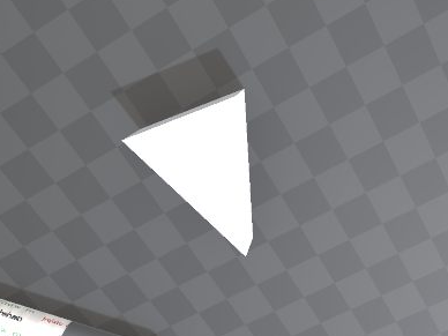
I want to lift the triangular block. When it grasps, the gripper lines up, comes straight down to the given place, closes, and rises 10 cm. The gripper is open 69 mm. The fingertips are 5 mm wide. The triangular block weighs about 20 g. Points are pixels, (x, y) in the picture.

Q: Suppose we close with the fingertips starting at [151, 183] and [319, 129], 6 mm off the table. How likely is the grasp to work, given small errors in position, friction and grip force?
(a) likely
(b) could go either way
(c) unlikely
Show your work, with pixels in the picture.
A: Way in: clear.
The fingers overlap it by 12 mm from their tips.
Width at the pads: 29 mm
Once gripped, the pads press on it about 20° from head-on.
Weight: about 20 g
Center of mass: [208, 161], 2 mm horizontally from the middle of where it's gripped
The pads can hold that.
Answer: a
